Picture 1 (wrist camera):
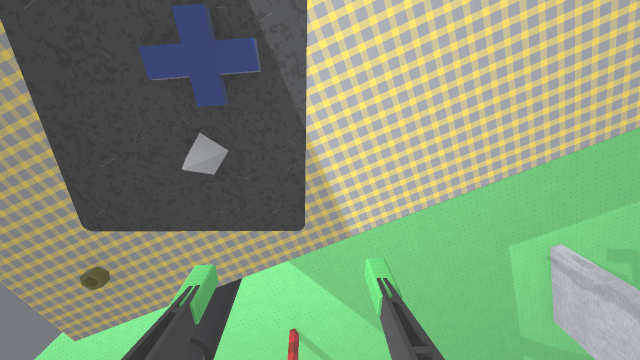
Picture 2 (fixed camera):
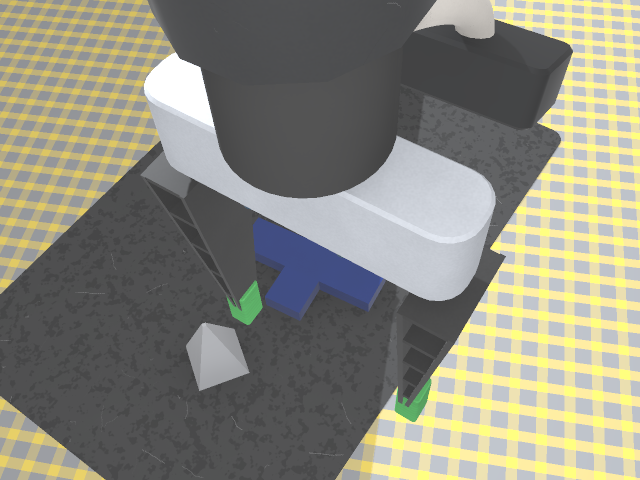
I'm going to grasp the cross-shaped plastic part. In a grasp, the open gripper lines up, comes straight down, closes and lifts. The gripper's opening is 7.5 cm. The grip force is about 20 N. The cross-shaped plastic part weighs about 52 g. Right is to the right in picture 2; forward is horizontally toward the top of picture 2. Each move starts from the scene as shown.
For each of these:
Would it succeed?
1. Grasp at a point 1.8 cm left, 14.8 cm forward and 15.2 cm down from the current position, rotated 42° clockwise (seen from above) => No
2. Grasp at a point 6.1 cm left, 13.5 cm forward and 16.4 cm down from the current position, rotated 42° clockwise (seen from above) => No
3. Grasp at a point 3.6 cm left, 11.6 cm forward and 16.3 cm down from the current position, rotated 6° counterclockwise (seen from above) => Yes
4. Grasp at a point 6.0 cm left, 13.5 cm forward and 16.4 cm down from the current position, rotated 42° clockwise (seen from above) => No
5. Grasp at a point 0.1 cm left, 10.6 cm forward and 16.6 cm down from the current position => No
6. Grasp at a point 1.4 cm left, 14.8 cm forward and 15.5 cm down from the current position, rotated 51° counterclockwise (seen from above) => No
